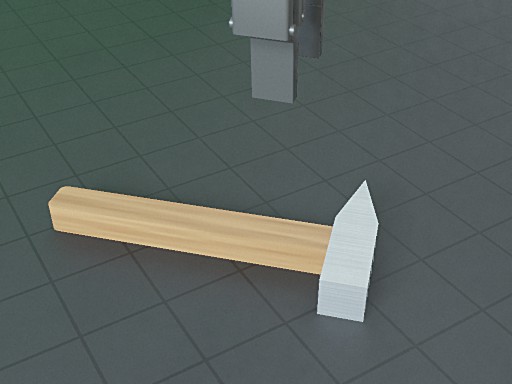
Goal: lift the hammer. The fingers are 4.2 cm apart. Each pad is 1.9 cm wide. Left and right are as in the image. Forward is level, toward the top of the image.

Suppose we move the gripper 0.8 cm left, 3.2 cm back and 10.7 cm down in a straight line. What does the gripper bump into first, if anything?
The hammer
